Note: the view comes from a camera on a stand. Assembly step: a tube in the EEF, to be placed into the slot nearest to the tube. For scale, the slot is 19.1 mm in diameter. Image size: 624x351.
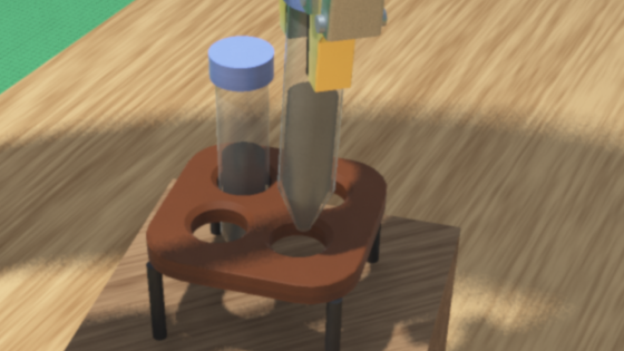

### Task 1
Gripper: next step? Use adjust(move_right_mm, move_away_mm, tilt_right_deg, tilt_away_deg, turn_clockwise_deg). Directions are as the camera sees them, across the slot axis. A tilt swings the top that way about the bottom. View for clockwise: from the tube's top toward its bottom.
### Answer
adjust(-1.5, 5.2, -3, -1, 0)
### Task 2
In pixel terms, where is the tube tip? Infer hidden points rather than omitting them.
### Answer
(303, 227)
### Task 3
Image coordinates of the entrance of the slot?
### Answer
(298, 235)
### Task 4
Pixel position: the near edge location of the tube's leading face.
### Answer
(303, 231)
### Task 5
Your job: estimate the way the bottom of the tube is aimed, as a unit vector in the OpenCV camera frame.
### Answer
[-0.04, 0.79, 0.61]
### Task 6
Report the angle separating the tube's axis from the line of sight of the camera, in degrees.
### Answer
54°
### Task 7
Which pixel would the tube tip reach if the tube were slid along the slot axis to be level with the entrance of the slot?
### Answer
(302, 245)
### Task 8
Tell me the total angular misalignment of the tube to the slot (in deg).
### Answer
3°
